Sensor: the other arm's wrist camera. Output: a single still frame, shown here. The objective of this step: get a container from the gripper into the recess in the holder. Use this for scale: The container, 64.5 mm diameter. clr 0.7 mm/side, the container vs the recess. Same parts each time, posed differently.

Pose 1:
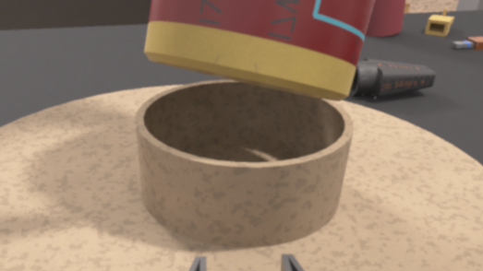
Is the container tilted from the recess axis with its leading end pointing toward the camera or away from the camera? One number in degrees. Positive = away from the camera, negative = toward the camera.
-20
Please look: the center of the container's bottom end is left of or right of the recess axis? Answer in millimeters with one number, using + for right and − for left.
-0.2
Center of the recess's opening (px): (243, 115)

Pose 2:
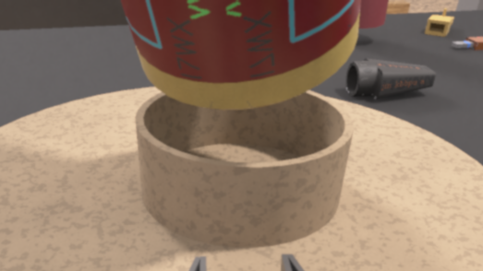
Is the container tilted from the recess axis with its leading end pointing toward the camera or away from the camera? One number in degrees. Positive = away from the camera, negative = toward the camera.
18
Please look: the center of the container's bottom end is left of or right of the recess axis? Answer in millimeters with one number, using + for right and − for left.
-0.2
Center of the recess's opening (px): (243, 115)

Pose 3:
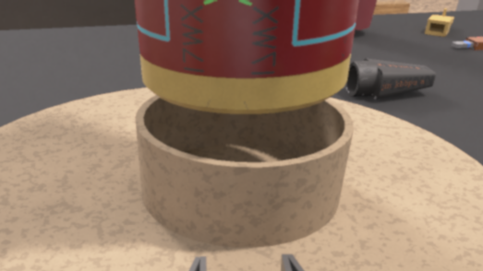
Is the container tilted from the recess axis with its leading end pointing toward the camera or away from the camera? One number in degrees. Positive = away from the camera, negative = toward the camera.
-1
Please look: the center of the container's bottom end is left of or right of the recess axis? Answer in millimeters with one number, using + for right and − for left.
-0.7
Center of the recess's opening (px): (243, 115)

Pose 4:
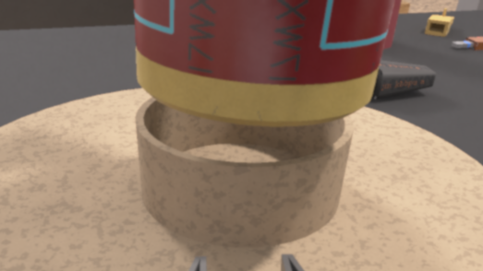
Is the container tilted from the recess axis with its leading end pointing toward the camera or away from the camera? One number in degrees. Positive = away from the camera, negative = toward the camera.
-3
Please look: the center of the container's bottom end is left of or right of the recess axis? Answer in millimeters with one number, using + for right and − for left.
2.3
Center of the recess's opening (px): (243, 115)

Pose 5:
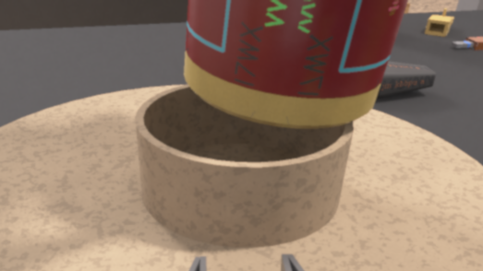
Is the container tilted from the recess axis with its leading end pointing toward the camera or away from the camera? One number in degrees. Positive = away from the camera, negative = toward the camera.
2
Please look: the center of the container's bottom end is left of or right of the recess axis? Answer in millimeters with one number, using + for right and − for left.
10.8
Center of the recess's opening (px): (243, 115)

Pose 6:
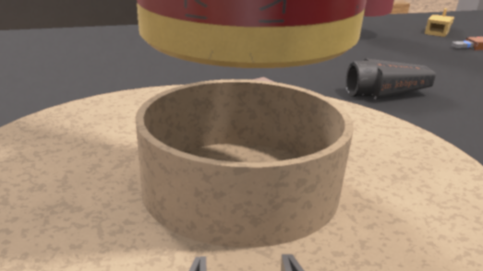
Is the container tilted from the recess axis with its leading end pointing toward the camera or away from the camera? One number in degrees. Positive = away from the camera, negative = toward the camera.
0
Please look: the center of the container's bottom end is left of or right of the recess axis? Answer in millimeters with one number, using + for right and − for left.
0.0
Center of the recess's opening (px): (243, 115)

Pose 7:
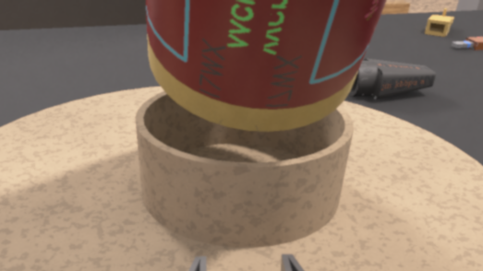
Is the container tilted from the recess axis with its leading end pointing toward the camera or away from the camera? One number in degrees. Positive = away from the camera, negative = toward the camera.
21
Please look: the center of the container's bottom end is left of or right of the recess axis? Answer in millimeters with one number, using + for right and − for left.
1.5
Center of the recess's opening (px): (243, 115)

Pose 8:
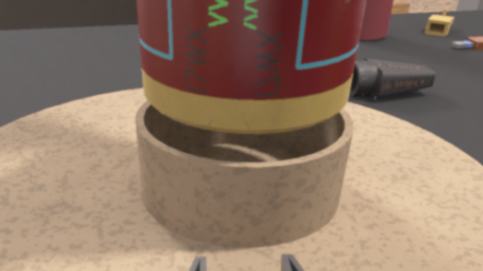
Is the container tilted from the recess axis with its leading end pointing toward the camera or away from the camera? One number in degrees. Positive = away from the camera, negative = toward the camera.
0
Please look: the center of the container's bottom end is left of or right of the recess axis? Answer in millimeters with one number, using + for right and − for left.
0.0
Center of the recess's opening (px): (243, 115)
